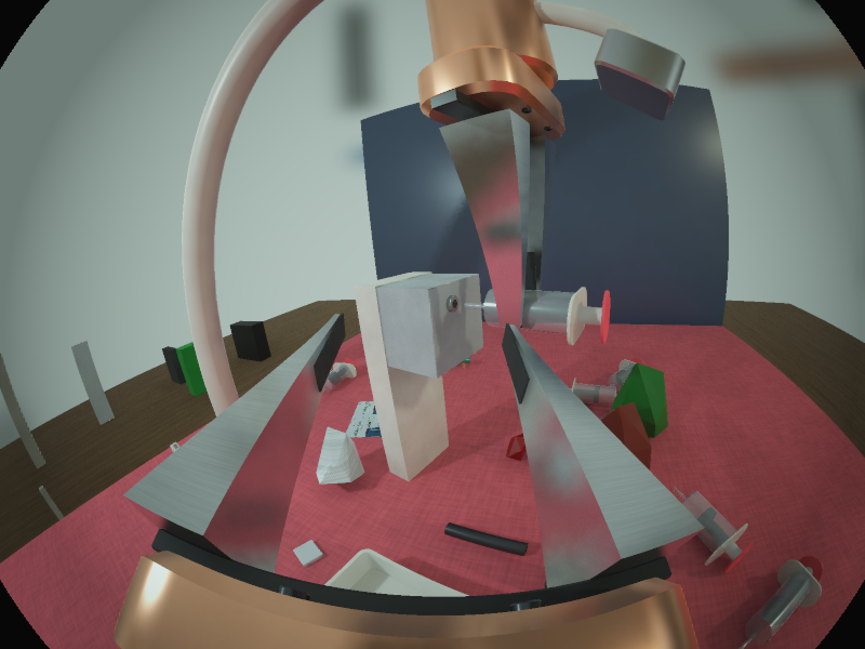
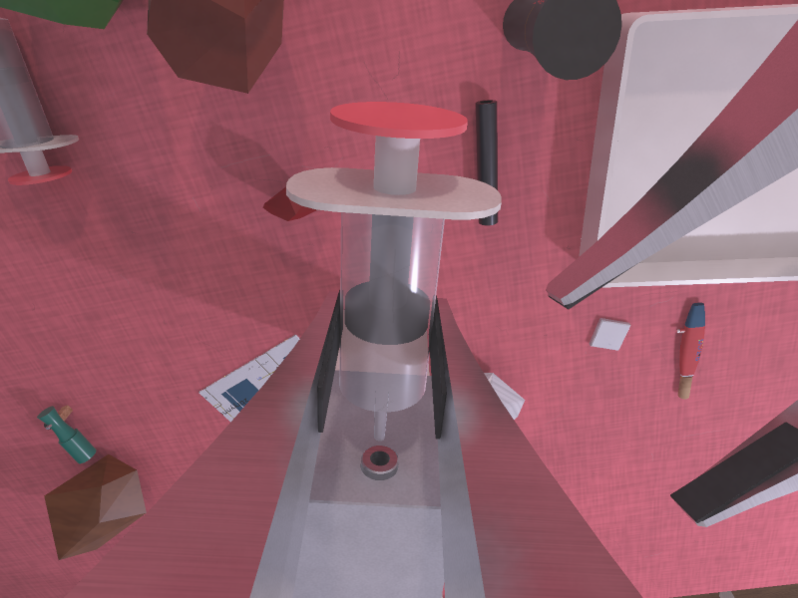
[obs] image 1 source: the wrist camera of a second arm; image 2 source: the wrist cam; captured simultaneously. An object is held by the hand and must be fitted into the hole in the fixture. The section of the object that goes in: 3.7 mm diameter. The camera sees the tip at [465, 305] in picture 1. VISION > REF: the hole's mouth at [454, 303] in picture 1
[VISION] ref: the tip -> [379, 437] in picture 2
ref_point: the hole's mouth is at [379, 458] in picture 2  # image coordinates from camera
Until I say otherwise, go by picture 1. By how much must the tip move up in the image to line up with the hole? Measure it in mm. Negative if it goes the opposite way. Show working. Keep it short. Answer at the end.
Tip at [465, 305], hole at [454, 303]
Gap along the axis ≈ 7.6 mm
Pushed straight in, it lands at [455, 304]
Its miss has a component of 0.6 px down in the image
Scale that way ≈ 1.56 px/mm
Offset = 0.6 / 1.56 = 0.4 mm
Answer: 0.4

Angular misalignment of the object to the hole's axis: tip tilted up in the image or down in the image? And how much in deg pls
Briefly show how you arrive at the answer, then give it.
Tip at [465, 305]
50 mm back along its center line: [541, 311]
If it were straight, that would be at [541, 311]
The difference has a component of 0.0 px up in the image
At about 1.82 px/mm, that's 0.0 / 1.82 = 0.0 mm
Its back end leans asin(0.0 / 50) = 0° that way
Answer: 0°
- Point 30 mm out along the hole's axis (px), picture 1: [496, 306]
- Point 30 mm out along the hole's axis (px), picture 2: [385, 374]
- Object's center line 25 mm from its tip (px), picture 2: [383, 365]
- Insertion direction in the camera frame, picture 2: [-0.07, 0.86, 0.50]
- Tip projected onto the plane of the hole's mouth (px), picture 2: [378, 456]

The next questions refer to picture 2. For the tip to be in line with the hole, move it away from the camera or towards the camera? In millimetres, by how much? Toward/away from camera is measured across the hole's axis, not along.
Towards, 0.6 mm

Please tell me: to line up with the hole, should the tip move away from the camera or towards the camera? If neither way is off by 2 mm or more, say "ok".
ok
